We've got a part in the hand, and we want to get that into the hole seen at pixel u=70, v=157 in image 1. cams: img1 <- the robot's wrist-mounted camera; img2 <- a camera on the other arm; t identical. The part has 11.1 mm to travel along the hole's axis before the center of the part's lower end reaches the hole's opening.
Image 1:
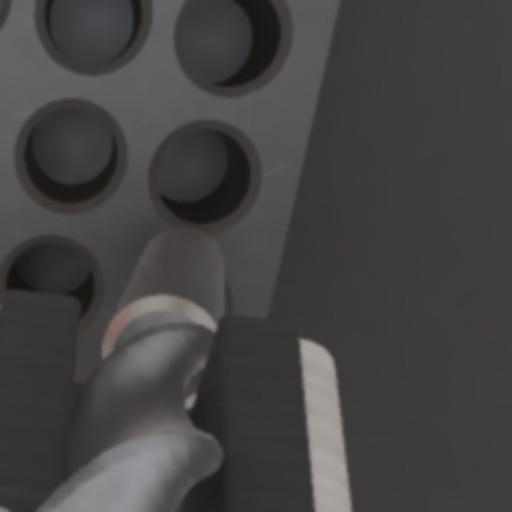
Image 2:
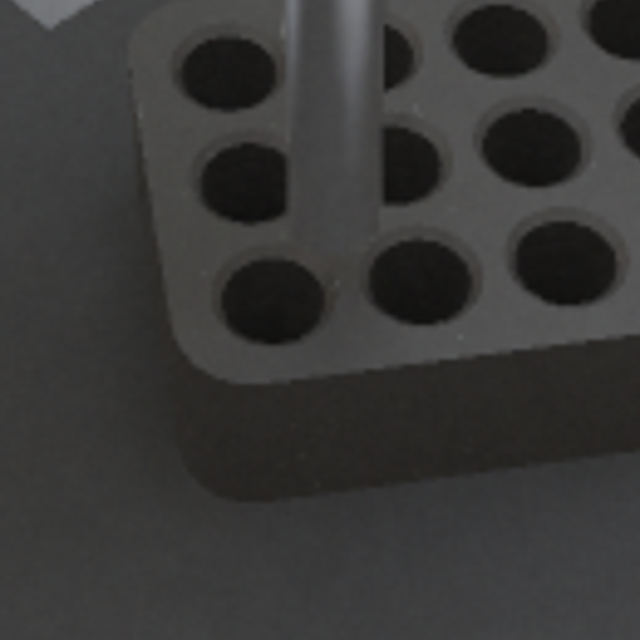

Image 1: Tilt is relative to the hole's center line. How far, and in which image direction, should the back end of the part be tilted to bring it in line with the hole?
8° to the right
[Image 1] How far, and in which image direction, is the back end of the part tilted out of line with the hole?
8° to the left
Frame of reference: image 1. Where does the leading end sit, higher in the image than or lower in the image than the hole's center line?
lower
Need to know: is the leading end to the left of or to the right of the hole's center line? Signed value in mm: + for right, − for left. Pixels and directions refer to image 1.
+16.9
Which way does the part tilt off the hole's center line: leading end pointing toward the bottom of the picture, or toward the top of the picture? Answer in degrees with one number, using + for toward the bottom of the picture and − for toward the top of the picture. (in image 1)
+1
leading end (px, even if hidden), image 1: (182, 267)
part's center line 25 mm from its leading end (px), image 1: (174, 302)
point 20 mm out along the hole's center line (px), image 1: (69, 170)
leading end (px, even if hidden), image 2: (334, 227)
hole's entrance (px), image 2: (392, 158)
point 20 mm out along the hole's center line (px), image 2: (400, 69)
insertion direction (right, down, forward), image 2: [0.00, 0.55, 0.84]
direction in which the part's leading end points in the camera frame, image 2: [0.03, 0.65, 0.76]
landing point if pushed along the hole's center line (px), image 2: (331, 274)
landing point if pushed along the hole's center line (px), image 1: (175, 254)
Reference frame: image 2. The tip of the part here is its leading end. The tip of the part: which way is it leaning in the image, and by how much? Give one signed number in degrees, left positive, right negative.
-2°
